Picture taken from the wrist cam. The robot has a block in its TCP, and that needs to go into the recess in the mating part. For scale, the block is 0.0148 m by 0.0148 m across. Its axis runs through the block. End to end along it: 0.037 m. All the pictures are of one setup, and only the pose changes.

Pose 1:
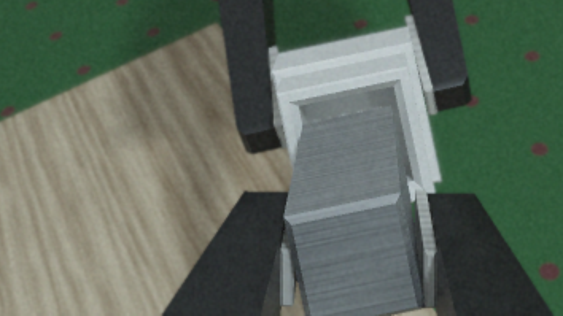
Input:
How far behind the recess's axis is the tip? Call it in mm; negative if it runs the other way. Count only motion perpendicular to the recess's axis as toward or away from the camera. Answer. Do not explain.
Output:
0.3
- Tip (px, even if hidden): (356,156)
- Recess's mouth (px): (356,146)

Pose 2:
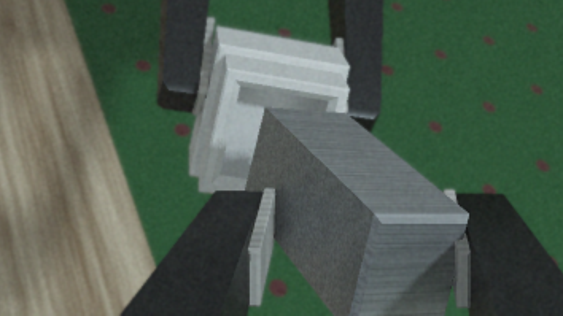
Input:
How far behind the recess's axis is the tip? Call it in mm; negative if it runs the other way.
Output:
-4.1
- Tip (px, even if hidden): (293,152)
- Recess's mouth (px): (275,140)

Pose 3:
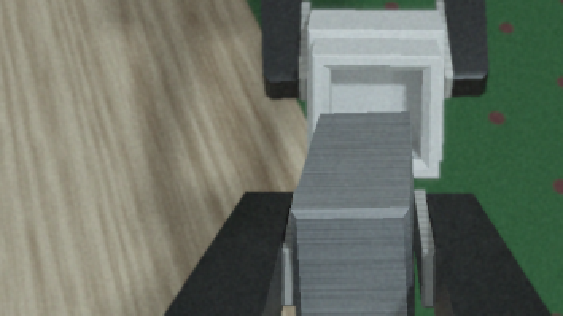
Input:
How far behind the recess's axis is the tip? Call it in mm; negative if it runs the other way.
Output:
0.9
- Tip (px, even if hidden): (367,154)
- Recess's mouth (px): (376,117)

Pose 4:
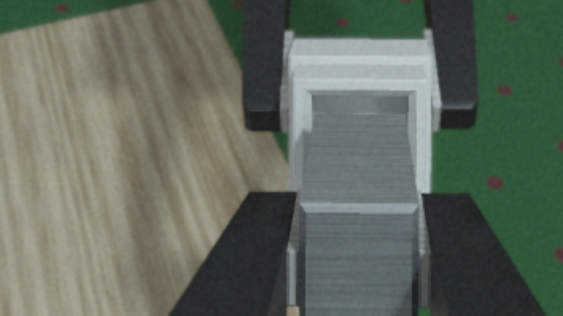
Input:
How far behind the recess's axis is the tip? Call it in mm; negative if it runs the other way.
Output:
0.0
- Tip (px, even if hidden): (359,156)
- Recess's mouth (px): (359,146)

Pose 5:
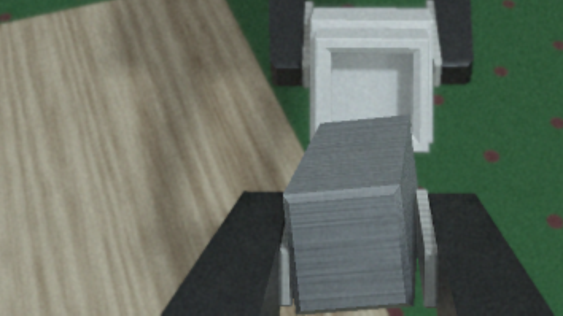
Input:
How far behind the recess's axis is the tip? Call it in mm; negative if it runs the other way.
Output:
1.9
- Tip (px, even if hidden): (370,162)
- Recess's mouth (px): (372,95)
